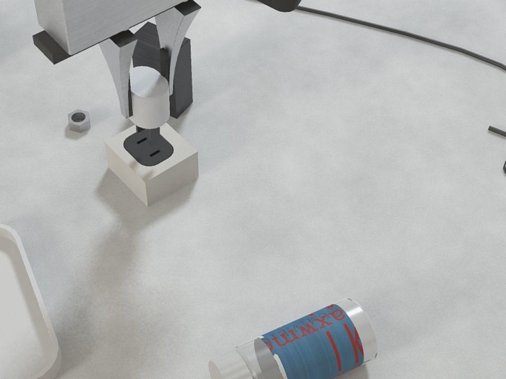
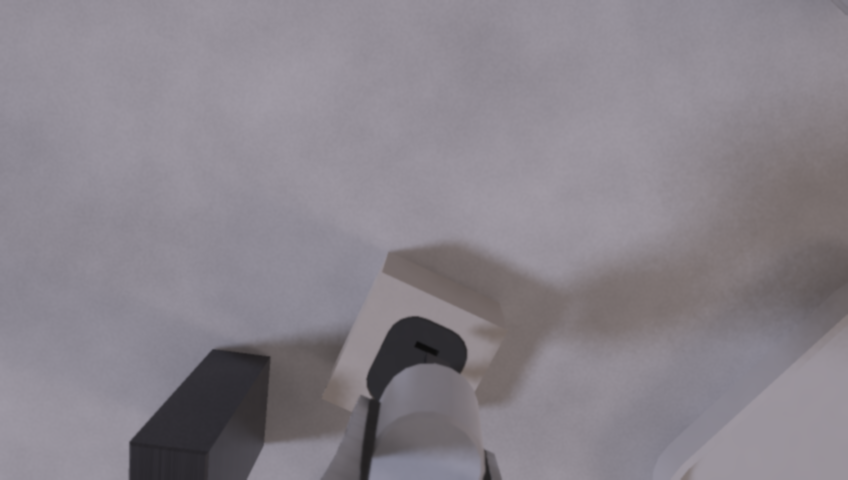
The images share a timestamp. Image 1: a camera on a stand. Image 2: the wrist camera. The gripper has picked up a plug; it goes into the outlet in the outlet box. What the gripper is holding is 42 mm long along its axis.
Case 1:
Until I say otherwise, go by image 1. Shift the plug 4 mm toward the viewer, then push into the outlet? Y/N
No. That move goes the wrong way. Shift the plug 4 mm away from the viewer. Then push it straight in.

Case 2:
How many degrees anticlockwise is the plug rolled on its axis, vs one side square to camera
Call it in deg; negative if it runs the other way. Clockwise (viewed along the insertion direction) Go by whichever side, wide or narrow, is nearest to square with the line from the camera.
33.5
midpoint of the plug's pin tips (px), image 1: (148,136)
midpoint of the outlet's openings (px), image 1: (148,147)
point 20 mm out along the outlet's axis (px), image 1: (145,122)
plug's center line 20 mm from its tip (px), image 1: (146,111)
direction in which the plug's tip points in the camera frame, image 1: [-0.05, 0.64, 0.77]
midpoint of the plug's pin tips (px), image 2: (426,381)
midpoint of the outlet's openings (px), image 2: (416,368)
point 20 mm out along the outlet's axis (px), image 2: (413,405)
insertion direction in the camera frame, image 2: [0.02, -0.23, 0.97]
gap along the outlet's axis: 12 mm
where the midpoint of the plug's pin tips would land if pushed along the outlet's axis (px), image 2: (426,360)
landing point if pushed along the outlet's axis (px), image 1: (149,151)
